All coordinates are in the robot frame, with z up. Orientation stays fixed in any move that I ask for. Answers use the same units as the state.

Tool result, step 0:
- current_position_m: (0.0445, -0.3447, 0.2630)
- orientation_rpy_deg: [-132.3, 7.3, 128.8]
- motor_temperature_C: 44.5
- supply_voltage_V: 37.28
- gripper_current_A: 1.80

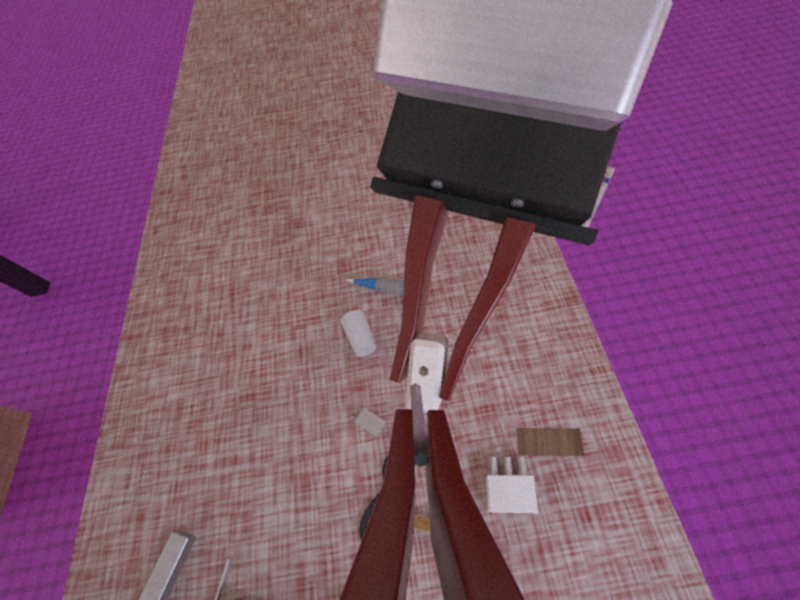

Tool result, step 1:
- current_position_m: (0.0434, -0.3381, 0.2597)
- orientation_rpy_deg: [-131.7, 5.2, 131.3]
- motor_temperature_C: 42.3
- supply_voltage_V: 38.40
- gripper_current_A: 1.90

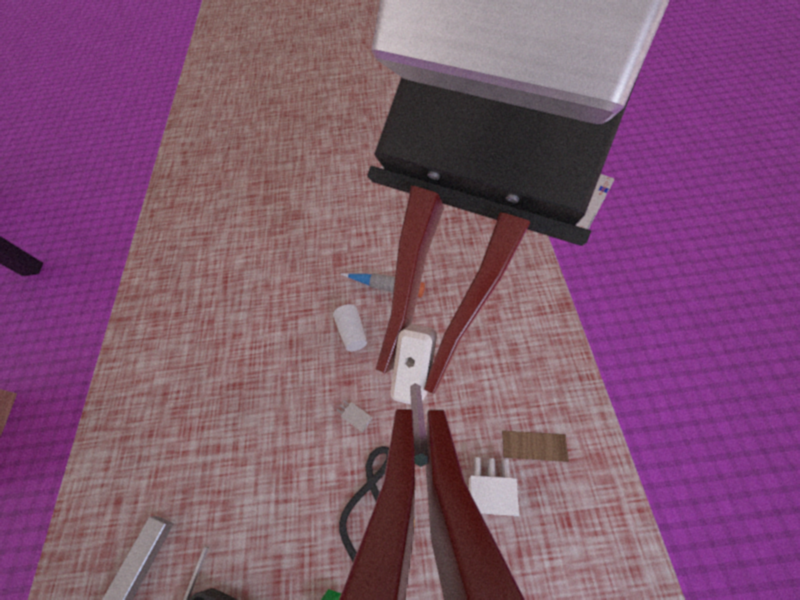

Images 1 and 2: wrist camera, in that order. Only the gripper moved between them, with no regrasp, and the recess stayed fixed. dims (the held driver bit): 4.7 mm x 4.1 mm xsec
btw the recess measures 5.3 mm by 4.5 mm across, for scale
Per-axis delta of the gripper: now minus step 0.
(-0.0011, 0.0066, -0.0033)
